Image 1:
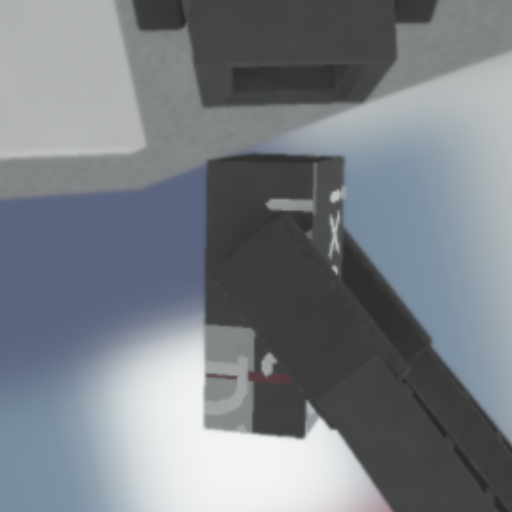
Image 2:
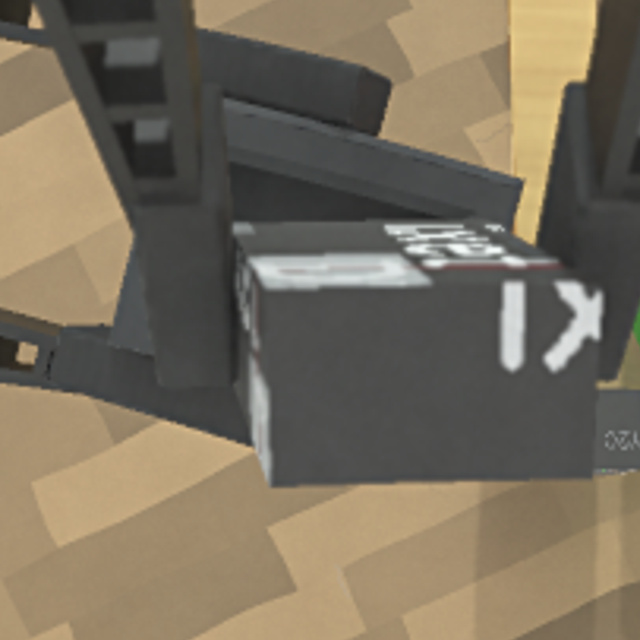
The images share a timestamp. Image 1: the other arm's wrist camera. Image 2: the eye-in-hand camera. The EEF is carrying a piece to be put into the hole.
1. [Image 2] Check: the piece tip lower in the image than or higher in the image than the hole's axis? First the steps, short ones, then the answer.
Tip at (360, 299), hole at (312, 264)
Gap along the axis ≈ 10.3 mm
Pushed straight in, it lands at (359, 292)
Its miss has a component of 26.3 px toward the bottom of the picture
Scale that way ≈ 9.34 px/mm
Offset = 26.3 / 9.34 = 2.8 mm
Answer: Lower
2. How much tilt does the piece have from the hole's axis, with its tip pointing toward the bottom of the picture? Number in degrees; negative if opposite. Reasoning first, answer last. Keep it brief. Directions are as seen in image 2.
Tip at (360, 299)
30 mm back along its center line: (411, 357)
If it were straight, that would be at (362, 325)
The difference has a component of 31.4 px toward the bottom of the picture
At about 11.89 px/mm, that's 31.4 / 11.89 = 2.6 mm
Its tail end leans asin(2.6 / 30) = 5° that way, so its tip points toward the top of the picture
Answer: -5
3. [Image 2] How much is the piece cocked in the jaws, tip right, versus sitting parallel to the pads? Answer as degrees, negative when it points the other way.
-6
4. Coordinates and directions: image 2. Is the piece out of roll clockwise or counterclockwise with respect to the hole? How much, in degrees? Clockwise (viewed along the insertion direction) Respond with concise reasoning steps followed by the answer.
Across its tip, its midline runs from (229, 302) to (487, 297)
Matched to the hole, that would run from (233, 267) to (482, 331)
So it's rolled about 16° counterclockwise
Answer: Counterclockwise, 16°
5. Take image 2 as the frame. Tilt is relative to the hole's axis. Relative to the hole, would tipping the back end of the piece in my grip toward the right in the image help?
No
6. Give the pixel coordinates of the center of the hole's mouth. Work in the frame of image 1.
(289, 85)
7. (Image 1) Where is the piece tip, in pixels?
(280, 157)
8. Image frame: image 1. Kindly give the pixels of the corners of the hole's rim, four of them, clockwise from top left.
(232, 70), (355, 66), (336, 98), (232, 101)
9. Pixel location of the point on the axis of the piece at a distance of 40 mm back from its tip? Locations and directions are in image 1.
(273, 406)
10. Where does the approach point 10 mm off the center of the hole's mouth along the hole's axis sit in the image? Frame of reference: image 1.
(291, 151)
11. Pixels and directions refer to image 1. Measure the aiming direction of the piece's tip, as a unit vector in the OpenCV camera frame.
[0.01, -0.99, -0.17]
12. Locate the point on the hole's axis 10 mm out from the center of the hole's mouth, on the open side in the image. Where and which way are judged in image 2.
(310, 270)
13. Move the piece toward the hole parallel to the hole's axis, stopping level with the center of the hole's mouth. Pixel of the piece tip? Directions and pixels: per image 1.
(277, 92)
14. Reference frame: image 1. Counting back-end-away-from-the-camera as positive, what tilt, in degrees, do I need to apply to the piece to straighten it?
-9 degrees
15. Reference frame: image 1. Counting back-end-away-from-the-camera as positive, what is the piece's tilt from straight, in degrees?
9 degrees
